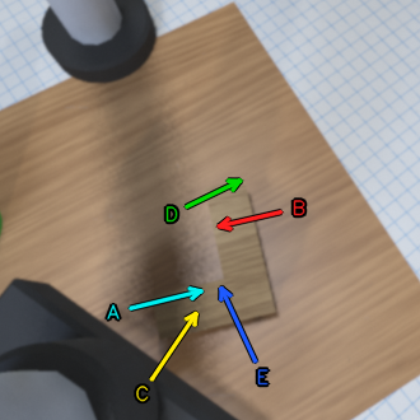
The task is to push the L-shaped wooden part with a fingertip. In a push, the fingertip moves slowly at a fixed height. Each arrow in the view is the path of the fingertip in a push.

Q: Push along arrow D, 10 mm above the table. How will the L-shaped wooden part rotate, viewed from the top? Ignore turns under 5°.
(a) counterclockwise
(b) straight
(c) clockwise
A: c
